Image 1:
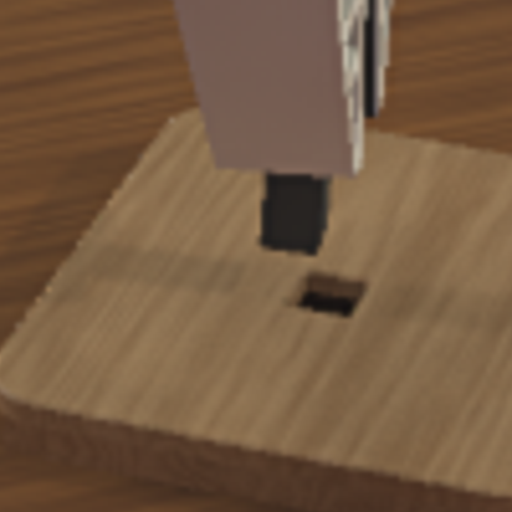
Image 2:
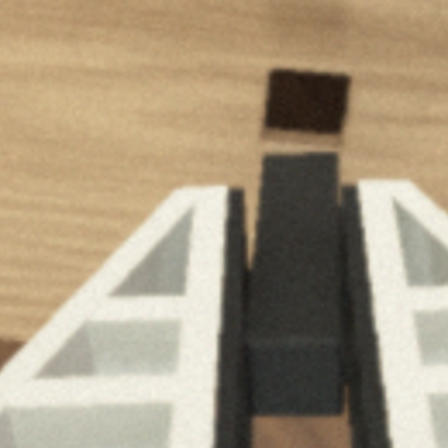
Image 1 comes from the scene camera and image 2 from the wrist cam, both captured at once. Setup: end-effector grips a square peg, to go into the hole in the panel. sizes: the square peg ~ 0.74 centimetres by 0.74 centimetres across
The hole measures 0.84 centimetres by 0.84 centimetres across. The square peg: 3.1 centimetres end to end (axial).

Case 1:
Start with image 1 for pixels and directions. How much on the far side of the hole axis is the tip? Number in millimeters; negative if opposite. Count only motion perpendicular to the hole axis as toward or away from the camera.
1.4
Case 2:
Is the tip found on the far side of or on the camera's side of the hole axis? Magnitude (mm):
Far side, 1.4 mm
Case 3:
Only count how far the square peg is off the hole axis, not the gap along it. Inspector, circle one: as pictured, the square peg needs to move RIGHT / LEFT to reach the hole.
Right
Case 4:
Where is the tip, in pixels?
(293,239)
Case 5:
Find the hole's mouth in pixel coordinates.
(327,292)
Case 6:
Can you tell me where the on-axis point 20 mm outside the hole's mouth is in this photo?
(331,154)
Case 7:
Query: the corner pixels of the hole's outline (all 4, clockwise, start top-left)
(306,269), (370,280), (349,315), (285,303)
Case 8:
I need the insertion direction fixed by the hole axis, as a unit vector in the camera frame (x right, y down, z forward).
[-0.06, 0.91, 0.40]
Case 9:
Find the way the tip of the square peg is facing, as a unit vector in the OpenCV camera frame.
[-0.11, 0.92, 0.38]
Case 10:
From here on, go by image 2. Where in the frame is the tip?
(301,183)
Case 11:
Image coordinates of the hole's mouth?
(306,110)
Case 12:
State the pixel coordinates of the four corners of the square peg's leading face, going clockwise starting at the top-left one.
(267,154), (334,153), (335,212), (269,213)
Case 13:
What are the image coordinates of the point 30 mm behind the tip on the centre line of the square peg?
(294,371)
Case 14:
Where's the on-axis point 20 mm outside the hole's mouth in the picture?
(308,215)
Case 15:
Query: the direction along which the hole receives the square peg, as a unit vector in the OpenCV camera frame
[0.02, -0.53, 0.85]
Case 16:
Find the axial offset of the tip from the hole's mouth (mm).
6.8 mm
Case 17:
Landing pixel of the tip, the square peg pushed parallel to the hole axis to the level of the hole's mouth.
(301,150)
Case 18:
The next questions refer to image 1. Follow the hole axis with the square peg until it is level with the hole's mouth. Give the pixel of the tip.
(292,285)
